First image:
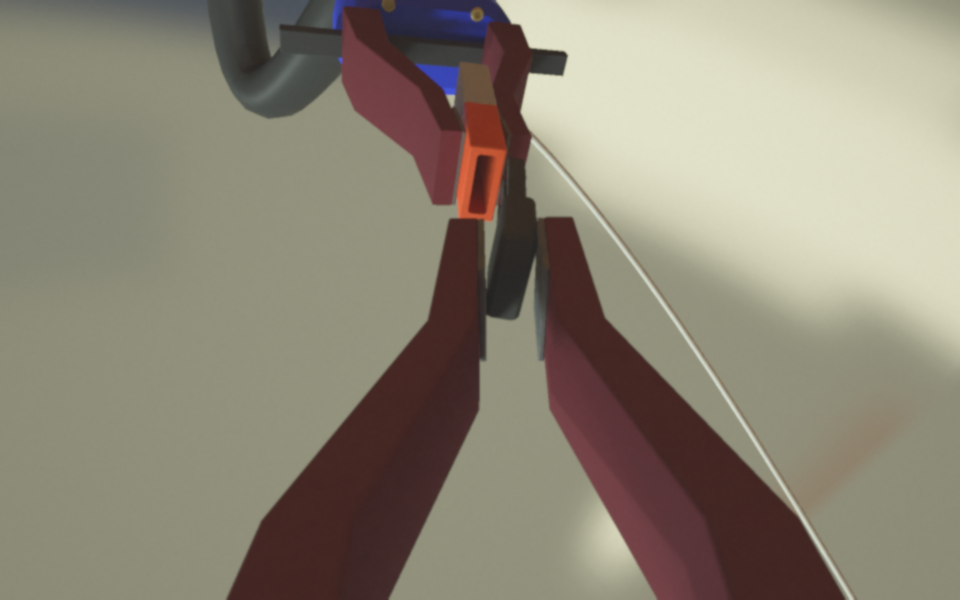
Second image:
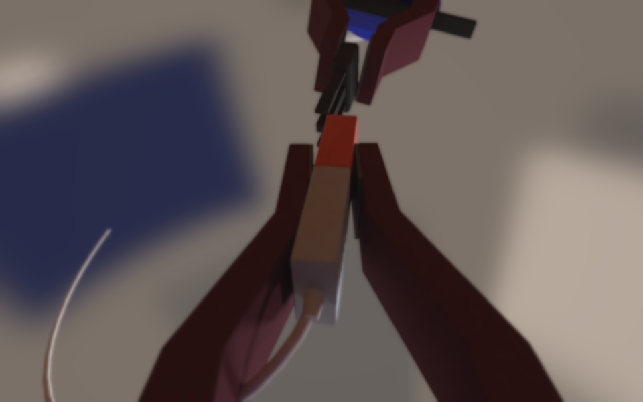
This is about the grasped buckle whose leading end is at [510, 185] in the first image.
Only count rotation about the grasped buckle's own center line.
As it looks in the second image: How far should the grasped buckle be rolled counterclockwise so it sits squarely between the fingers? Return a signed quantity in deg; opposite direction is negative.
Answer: -11
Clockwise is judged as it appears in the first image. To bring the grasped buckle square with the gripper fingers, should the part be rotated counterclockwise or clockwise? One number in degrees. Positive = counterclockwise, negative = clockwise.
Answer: 11
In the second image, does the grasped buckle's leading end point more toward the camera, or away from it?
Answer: toward
